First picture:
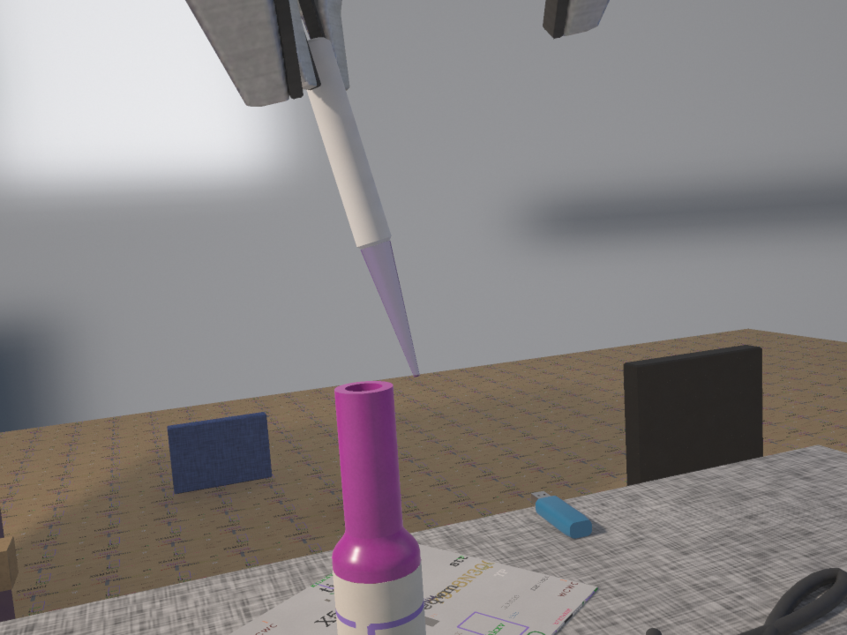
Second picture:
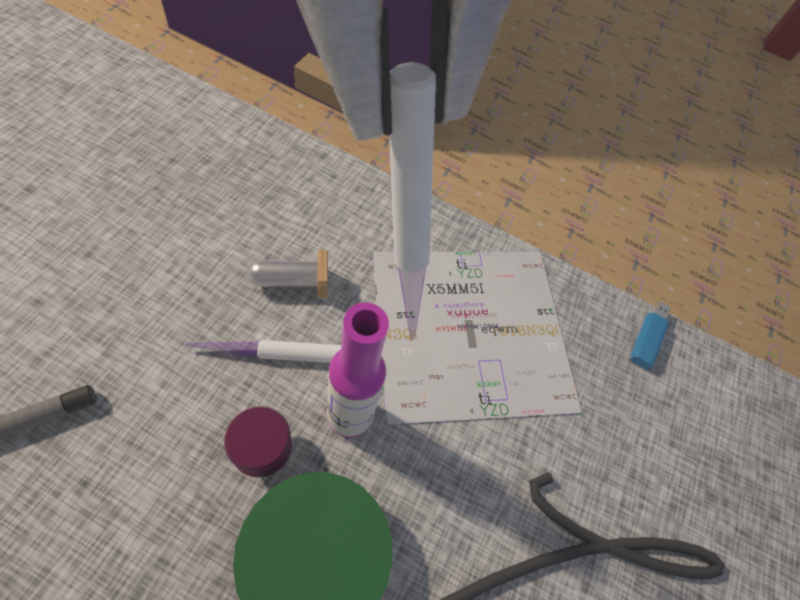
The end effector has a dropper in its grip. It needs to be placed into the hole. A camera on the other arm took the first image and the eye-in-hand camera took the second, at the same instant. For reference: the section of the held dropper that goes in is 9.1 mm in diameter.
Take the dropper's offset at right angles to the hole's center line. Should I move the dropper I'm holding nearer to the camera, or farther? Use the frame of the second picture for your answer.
I should move it farther.
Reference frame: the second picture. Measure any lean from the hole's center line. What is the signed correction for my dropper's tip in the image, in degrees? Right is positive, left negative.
-11°
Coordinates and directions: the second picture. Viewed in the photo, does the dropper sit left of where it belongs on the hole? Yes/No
No
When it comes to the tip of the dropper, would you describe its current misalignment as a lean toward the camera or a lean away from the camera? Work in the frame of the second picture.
Toward
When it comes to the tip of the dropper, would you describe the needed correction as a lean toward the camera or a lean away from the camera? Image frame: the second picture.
Away
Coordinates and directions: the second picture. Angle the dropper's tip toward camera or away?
away
